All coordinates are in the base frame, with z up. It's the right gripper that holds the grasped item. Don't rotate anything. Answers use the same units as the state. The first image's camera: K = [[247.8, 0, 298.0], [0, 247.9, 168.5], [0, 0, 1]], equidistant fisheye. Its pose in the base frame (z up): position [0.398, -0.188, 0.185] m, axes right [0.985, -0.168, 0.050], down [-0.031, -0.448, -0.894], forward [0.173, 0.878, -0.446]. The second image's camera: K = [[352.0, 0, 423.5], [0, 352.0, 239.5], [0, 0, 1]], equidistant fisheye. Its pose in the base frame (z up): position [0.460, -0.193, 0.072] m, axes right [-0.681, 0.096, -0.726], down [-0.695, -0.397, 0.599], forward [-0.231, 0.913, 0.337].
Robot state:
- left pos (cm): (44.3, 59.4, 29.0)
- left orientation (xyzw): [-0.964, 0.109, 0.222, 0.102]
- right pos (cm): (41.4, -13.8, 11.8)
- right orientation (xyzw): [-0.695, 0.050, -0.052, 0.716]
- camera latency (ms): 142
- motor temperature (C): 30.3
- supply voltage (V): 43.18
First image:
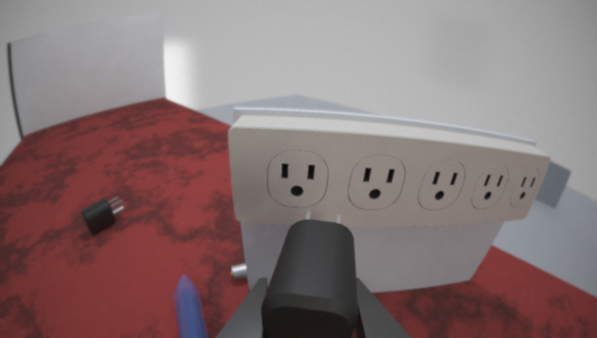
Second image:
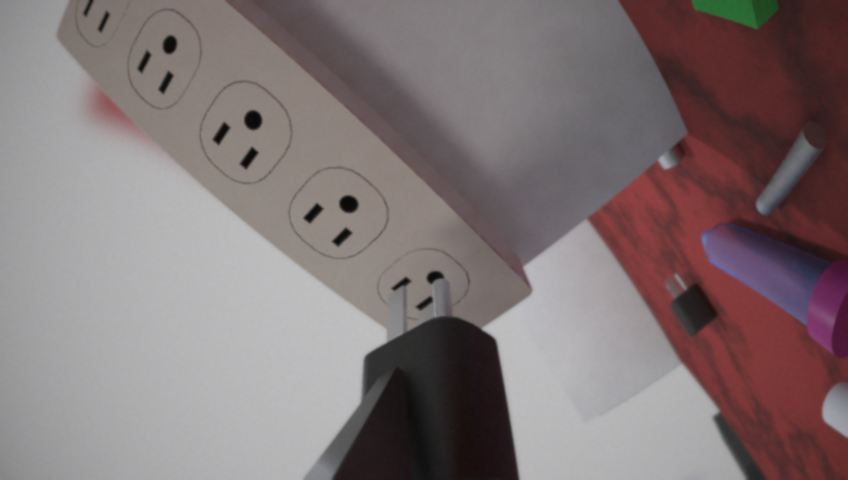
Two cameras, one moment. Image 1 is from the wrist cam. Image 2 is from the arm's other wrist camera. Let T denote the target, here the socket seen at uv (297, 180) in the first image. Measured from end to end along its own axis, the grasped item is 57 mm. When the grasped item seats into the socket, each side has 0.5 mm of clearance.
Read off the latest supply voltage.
43.18 V
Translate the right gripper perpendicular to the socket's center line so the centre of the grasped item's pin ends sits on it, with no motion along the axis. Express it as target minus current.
(-1.1, 0.2, 1.1)
